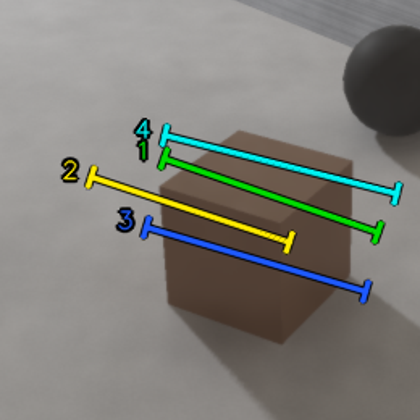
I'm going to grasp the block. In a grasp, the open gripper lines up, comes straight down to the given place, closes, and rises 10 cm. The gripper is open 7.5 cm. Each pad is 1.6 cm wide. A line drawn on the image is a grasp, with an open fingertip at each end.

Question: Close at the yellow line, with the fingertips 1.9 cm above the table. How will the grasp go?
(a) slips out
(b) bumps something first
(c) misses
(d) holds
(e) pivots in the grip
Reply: b
